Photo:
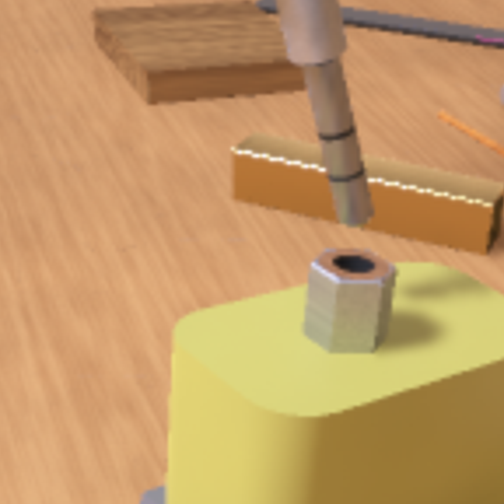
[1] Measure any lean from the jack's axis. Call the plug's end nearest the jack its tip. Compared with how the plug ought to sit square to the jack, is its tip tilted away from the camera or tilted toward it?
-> Away from the camera
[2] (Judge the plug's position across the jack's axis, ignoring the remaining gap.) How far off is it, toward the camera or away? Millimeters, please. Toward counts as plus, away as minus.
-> -12.6 mm
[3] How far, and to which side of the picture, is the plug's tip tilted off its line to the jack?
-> 18° to the right
